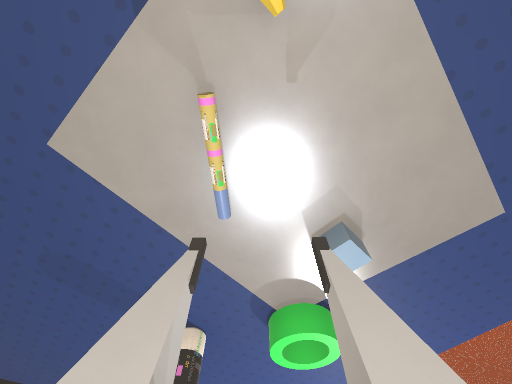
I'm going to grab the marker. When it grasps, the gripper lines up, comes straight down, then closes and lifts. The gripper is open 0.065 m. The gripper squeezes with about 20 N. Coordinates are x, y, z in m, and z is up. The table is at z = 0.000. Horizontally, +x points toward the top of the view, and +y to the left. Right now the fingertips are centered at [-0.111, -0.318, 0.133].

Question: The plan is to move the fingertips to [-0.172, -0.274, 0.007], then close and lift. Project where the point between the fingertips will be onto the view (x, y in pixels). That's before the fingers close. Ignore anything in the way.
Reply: [221, 206]

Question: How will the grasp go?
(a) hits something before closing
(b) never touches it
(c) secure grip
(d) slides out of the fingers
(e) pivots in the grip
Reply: c
